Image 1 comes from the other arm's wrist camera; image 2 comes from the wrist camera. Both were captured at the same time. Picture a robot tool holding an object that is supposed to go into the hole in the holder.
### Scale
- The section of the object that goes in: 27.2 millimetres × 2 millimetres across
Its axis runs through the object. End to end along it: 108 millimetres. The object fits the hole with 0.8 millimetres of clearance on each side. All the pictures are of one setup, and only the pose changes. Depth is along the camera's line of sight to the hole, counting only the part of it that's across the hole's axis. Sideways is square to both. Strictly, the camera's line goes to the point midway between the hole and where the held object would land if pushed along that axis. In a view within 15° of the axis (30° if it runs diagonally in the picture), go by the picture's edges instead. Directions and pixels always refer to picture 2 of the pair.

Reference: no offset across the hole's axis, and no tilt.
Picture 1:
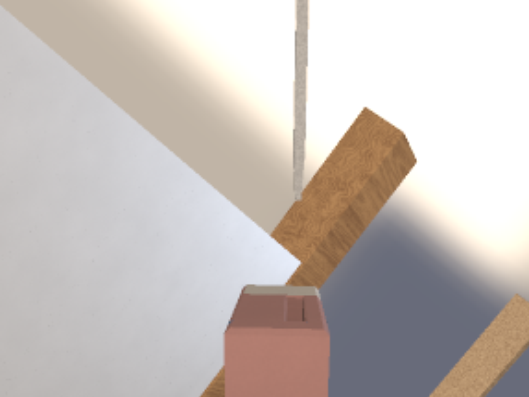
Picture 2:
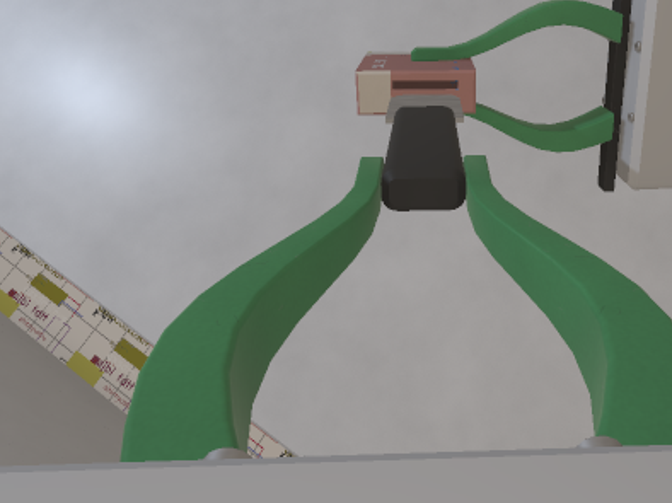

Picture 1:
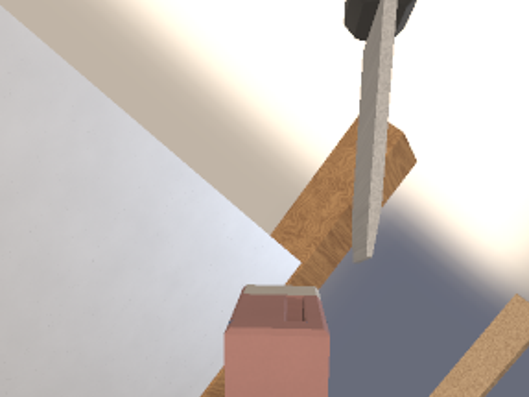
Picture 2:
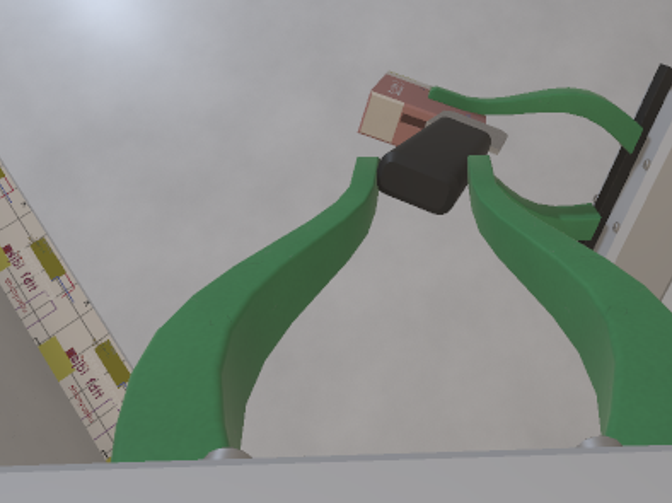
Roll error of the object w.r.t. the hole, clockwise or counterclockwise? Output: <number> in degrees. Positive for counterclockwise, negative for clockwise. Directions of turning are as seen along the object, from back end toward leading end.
0
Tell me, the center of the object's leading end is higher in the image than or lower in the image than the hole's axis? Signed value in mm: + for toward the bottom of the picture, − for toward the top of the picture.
-6
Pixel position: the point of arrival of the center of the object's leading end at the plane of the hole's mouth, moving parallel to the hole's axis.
[477, 115]
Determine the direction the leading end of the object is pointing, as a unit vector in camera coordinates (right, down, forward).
[0.18, -0.22, 0.96]
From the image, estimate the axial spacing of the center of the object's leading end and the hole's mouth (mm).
12 mm

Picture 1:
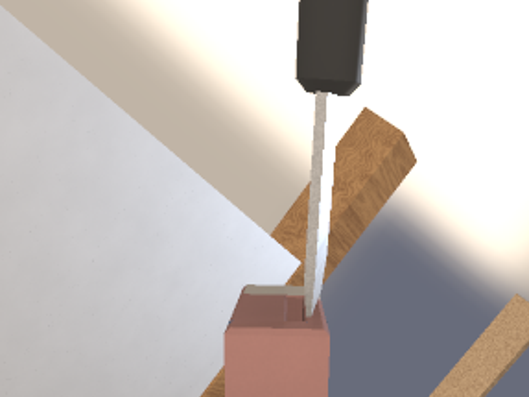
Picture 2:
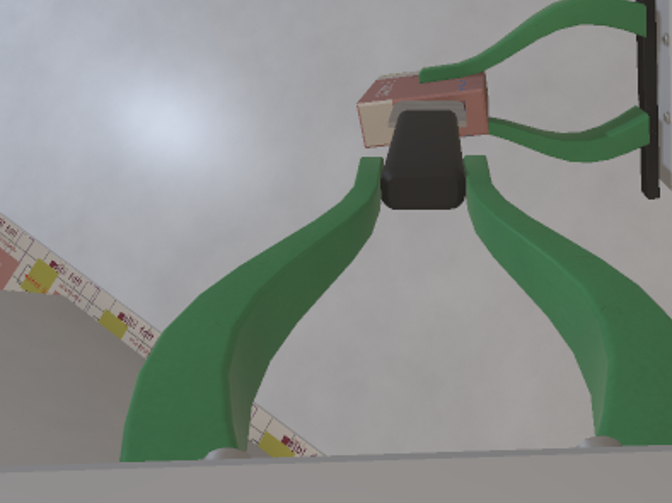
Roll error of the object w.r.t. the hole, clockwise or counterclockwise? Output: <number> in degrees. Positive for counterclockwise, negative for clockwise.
-8
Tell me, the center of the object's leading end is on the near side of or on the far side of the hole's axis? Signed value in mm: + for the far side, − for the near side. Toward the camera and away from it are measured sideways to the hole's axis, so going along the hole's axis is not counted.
-4
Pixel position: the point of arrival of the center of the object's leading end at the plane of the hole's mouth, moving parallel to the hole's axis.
[429, 101]
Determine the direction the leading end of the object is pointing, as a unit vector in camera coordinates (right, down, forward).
[-0.02, -0.31, 0.95]
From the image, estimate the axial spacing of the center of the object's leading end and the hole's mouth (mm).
1 mm

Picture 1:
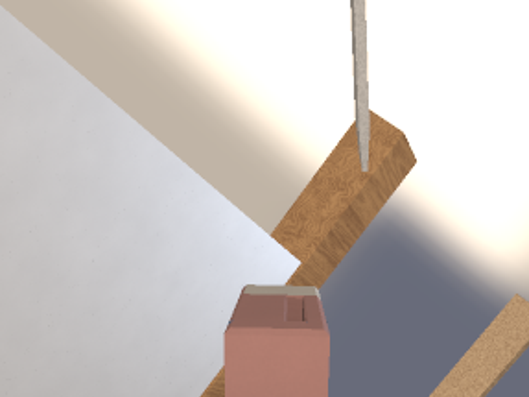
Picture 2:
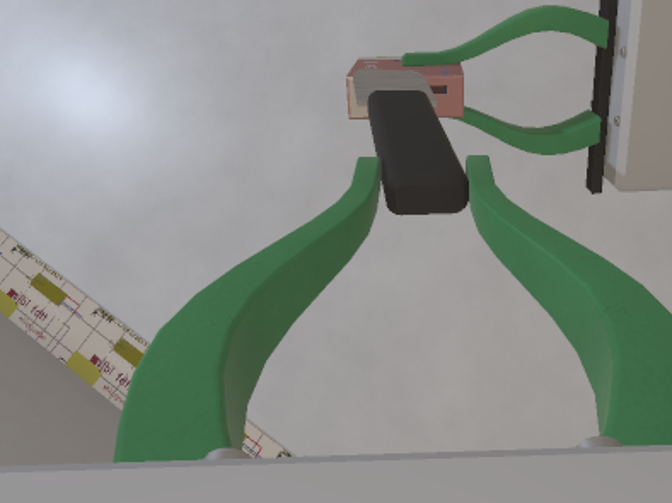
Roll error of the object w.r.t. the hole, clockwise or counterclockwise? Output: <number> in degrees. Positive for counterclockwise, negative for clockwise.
-4
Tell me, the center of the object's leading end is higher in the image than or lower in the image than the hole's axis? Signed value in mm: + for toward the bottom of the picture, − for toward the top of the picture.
-14
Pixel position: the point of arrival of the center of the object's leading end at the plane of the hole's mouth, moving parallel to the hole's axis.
[390, 59]
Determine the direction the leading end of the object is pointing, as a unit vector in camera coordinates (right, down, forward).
[-0.19, -0.43, 0.88]
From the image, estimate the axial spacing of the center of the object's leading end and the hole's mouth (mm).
29 mm

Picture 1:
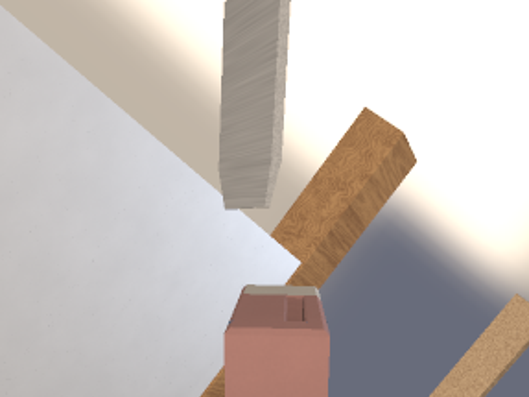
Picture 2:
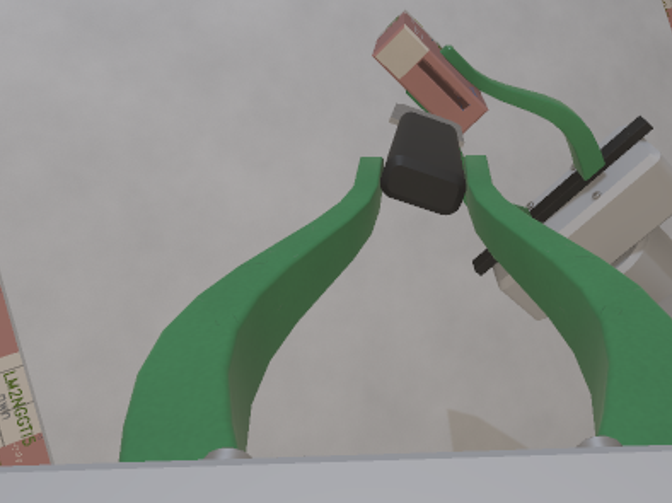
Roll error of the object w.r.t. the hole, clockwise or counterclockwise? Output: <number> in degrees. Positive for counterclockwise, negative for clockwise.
26
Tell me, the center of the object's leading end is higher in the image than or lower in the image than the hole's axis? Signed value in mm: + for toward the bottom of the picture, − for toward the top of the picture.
7
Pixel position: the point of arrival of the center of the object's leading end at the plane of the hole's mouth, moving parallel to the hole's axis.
[426, 101]
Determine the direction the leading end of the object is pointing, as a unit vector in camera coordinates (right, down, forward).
[-0.03, -0.26, 0.97]
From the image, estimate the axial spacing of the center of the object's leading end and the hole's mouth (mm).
20 mm
